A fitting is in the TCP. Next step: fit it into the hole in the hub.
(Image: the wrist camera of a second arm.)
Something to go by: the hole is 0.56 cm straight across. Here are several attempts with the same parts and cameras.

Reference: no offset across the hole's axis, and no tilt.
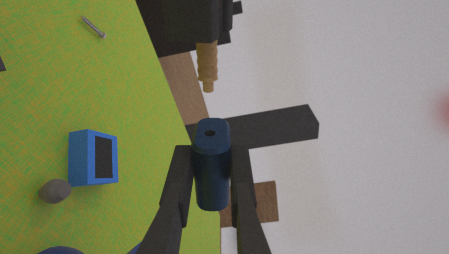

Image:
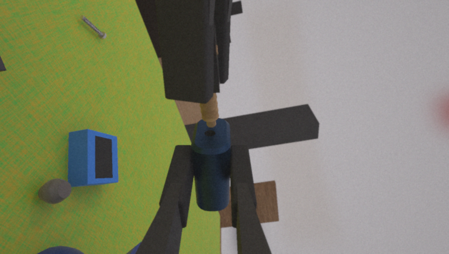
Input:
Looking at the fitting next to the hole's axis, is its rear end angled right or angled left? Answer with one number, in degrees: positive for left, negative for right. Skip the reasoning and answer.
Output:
5
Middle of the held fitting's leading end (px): (211, 124)
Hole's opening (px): (209, 133)
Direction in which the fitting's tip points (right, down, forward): [0.07, 0.73, 0.68]

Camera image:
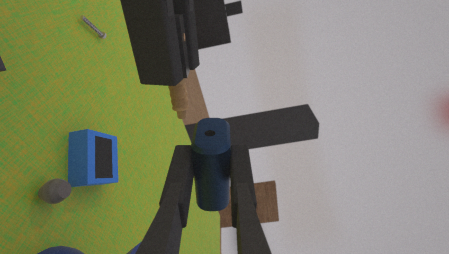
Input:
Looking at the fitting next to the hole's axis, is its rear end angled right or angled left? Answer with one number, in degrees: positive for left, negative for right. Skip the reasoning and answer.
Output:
2
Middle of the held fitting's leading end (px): (182, 116)
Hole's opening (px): (209, 133)
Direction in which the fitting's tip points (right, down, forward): [0.04, 0.86, 0.52]

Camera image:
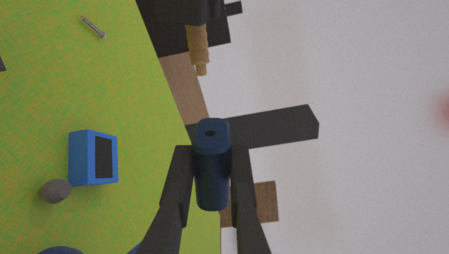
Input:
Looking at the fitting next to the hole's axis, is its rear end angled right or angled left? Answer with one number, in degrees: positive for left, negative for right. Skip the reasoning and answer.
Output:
4
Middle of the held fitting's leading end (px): (201, 74)
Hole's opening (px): (209, 133)
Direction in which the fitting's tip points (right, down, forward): [0.07, 0.86, 0.51]

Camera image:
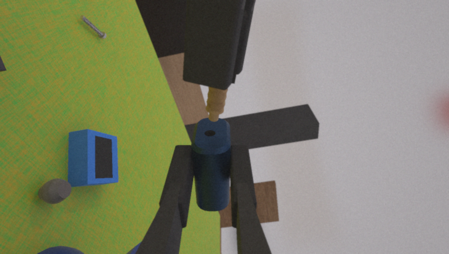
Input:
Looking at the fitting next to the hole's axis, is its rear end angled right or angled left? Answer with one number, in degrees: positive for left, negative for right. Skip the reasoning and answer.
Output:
-8
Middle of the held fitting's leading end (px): (213, 118)
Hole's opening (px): (209, 133)
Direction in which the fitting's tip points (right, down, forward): [-0.15, 0.78, 0.61]

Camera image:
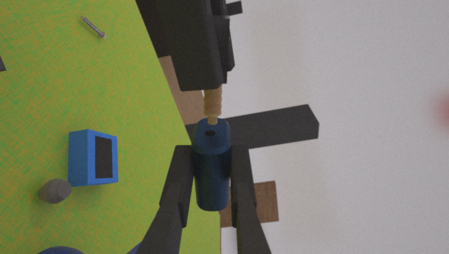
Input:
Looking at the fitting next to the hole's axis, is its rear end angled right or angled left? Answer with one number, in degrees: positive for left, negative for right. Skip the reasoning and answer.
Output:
-2
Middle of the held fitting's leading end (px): (212, 122)
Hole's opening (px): (209, 133)
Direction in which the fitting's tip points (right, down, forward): [-0.04, 0.85, 0.53]

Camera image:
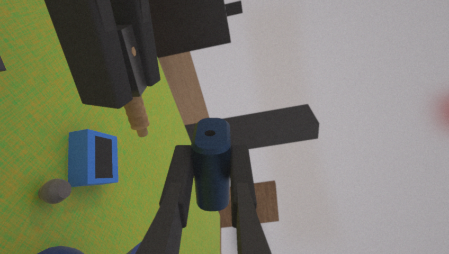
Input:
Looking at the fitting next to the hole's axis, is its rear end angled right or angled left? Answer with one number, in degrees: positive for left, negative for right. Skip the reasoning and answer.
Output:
3
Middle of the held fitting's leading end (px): (143, 134)
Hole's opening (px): (209, 133)
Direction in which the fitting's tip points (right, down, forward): [0.05, 0.82, 0.56]

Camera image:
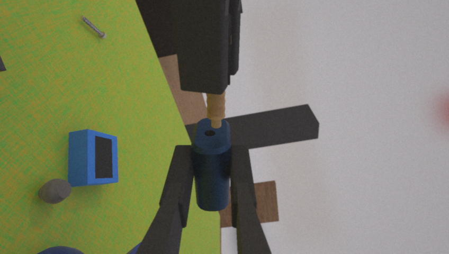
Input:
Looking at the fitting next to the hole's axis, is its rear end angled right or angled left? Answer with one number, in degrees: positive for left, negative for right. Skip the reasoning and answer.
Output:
0
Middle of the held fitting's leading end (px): (216, 125)
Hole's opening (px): (209, 133)
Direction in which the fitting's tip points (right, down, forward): [0.00, 0.85, 0.53]
